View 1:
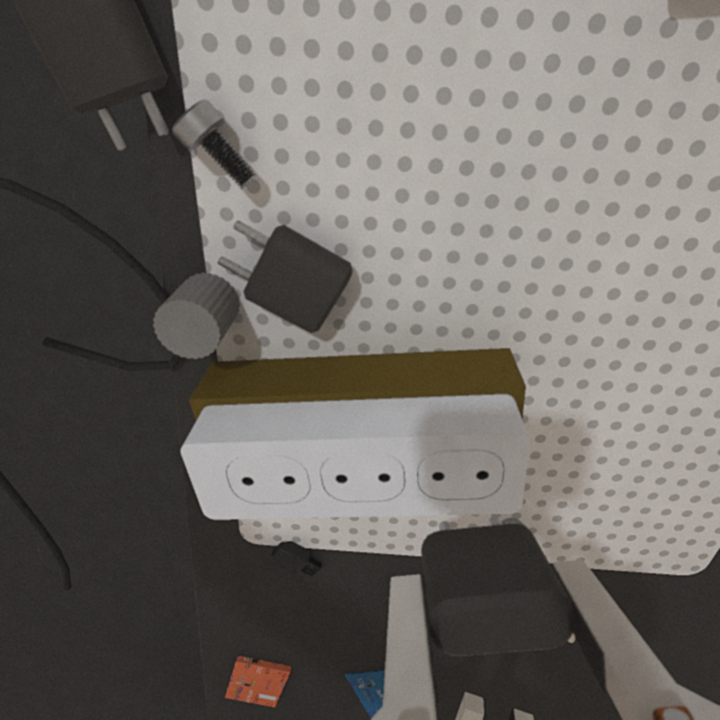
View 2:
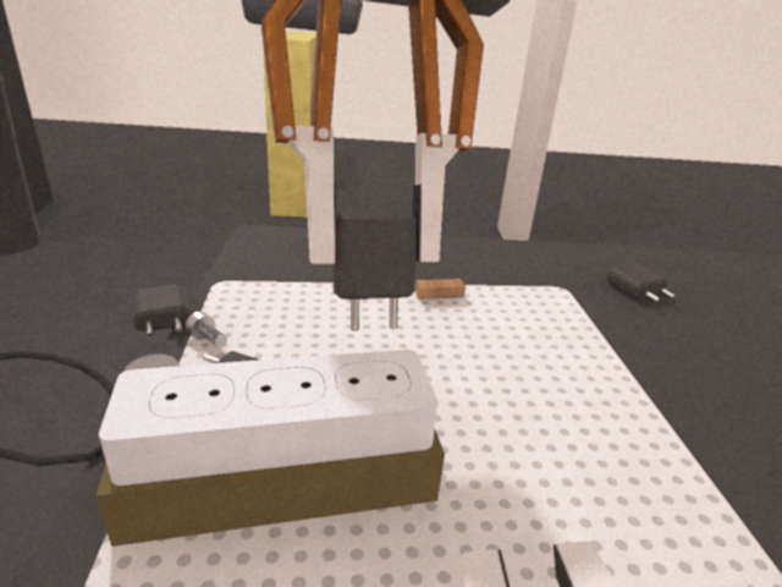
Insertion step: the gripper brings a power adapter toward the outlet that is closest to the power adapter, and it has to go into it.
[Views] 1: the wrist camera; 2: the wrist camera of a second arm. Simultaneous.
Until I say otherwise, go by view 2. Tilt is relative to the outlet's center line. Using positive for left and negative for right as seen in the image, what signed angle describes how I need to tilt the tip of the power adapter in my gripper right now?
3°
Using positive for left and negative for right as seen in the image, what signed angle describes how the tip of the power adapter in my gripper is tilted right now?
-3°
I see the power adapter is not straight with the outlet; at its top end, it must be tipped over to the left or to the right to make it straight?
It must be tipped to the right.
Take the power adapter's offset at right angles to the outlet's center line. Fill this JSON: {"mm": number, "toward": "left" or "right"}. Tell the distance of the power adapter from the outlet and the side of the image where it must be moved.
{"mm": 0.8, "toward": "right"}
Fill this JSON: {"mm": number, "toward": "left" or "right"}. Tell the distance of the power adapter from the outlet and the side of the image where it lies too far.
{"mm": 0.8, "toward": "left"}
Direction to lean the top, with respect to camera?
Toward the camera.
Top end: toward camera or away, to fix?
toward
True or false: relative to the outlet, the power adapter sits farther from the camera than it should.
True
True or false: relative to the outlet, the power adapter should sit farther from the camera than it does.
False
